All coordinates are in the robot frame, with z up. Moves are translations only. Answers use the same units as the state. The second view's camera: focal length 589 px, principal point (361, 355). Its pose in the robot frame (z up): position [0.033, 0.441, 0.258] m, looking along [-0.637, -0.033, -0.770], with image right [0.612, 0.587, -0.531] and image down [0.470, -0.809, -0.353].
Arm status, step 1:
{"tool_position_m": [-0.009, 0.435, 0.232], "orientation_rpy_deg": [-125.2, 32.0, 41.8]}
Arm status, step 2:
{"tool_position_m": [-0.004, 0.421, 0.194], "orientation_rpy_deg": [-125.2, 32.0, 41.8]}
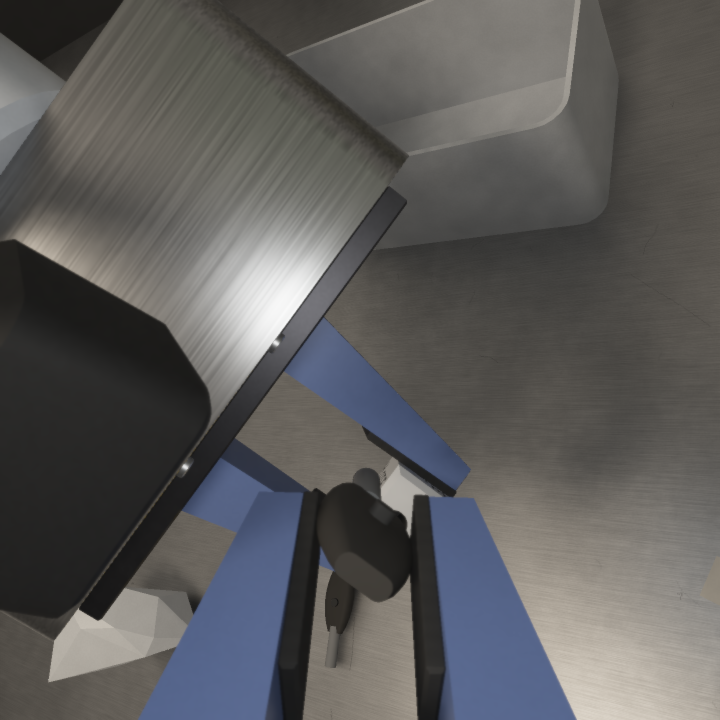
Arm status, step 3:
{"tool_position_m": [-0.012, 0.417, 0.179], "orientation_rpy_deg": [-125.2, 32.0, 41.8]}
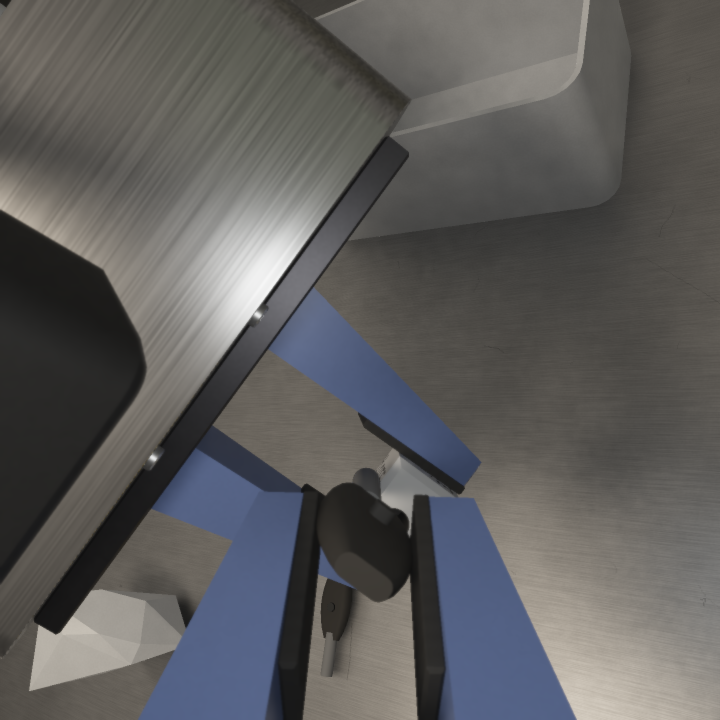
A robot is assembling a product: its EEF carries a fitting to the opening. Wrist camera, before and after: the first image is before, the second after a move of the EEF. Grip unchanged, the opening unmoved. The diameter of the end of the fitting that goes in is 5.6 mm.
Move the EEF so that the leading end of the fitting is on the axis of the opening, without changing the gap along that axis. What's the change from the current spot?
[0.008, -0.004, -0.006]
